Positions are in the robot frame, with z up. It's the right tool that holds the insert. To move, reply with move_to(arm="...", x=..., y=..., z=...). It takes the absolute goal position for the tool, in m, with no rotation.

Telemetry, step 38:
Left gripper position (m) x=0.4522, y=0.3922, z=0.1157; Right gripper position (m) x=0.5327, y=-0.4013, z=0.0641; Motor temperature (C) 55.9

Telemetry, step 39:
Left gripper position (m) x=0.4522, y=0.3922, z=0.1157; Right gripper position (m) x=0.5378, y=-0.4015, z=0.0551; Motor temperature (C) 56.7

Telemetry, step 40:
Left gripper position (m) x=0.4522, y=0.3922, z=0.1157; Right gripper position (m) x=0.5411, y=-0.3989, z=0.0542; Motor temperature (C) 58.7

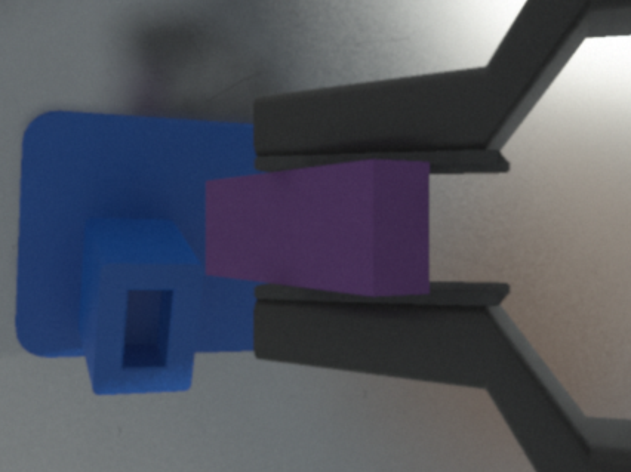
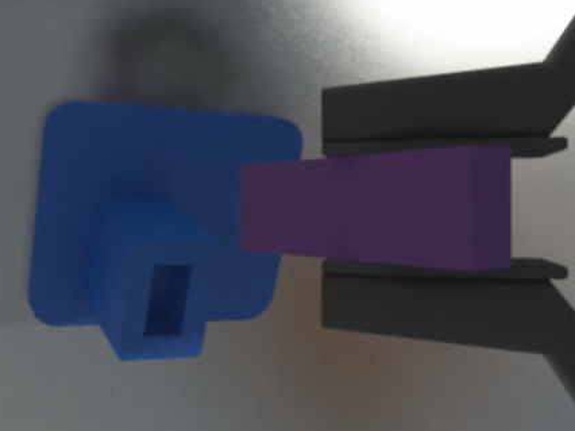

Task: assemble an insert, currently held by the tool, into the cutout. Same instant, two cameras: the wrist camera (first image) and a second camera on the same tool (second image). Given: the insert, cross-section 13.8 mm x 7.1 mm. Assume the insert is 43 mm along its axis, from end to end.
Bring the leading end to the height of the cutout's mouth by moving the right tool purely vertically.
move_to(arm="right", x=0.5411, y=-0.3989, z=0.0437)
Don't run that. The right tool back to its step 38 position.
move_to(arm="right", x=0.5327, y=-0.4013, z=0.0641)
